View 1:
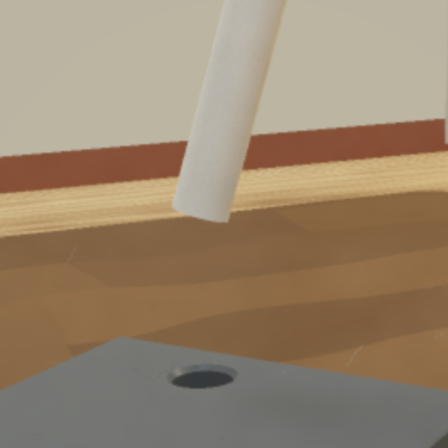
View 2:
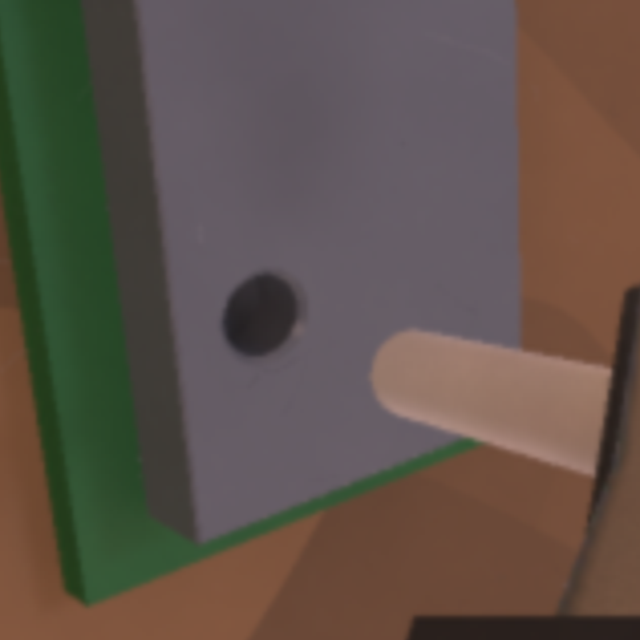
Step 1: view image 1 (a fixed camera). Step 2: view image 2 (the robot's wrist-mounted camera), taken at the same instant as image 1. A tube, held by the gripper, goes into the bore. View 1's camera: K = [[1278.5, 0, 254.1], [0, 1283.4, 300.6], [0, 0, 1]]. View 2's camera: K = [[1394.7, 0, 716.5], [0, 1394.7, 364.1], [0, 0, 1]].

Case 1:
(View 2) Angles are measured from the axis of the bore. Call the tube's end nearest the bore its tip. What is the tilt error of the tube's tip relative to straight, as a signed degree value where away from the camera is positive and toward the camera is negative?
+17°

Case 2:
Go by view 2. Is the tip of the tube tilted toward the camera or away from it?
away

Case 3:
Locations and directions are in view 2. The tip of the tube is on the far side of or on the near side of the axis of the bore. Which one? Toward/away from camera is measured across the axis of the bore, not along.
near side

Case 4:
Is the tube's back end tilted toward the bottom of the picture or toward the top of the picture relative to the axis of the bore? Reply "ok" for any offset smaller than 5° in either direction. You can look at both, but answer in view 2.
ok

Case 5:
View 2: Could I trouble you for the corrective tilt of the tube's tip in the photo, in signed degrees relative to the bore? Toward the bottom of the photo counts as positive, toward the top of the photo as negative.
-4°
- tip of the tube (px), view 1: (199,213)
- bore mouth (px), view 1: (202,376)
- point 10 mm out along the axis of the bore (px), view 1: (199,324)
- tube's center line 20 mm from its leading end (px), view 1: (228,104)
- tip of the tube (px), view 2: (412,373)
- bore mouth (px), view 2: (265,317)
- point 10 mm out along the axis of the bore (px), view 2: (311,336)
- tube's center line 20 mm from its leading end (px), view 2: (492,394)
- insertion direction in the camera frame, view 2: [-0.78, -0.26, 0.57]
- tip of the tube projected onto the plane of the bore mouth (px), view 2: (262,312)
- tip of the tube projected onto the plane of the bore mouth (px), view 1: (207,376)

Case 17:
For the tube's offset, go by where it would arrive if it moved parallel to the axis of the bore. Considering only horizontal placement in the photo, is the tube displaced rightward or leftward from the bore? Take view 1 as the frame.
It's displaced rightward.

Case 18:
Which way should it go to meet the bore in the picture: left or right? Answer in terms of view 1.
Left

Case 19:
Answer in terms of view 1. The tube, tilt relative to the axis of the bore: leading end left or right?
left

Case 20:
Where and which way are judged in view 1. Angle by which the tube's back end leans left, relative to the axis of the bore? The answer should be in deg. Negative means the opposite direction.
-17
